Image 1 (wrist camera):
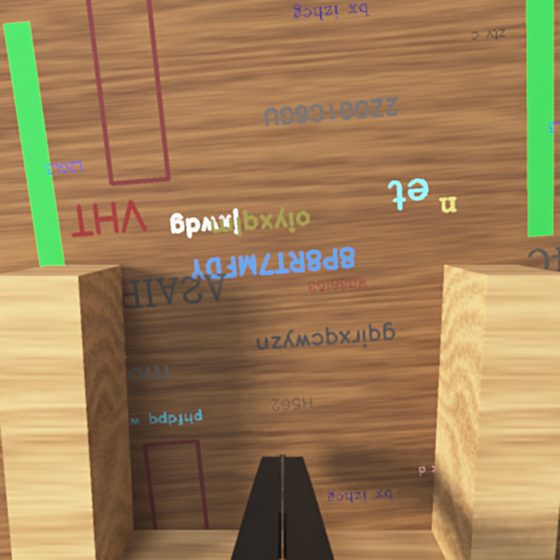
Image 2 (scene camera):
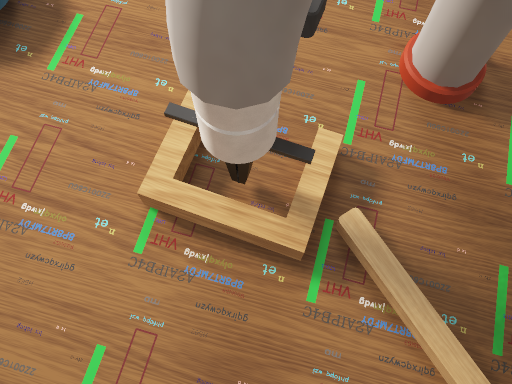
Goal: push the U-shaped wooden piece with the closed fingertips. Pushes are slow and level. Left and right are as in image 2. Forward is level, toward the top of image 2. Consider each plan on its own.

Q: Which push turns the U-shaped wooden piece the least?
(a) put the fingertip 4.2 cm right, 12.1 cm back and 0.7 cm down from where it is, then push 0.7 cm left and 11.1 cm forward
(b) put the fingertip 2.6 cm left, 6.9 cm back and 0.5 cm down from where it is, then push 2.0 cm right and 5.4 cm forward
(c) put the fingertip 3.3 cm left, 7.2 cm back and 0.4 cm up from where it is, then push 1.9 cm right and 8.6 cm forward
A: (b)
